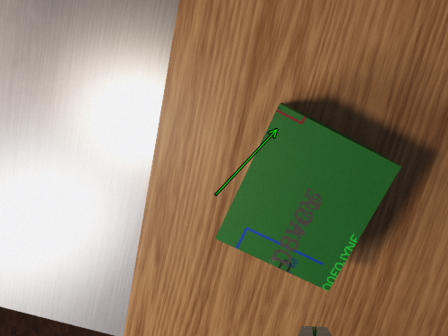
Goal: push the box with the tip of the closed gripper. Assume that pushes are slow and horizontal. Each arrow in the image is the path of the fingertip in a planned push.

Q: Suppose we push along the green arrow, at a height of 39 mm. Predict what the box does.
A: It slides, and turns clockwise by about 10° (seen from above).
